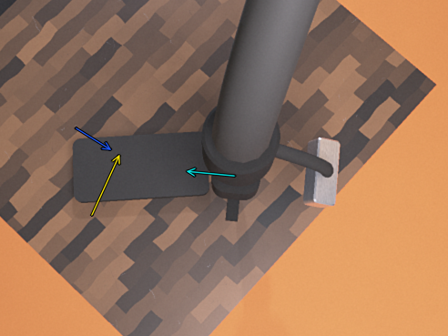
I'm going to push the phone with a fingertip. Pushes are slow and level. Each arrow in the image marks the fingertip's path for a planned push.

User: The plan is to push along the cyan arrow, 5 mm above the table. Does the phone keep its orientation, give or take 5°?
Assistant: Yes
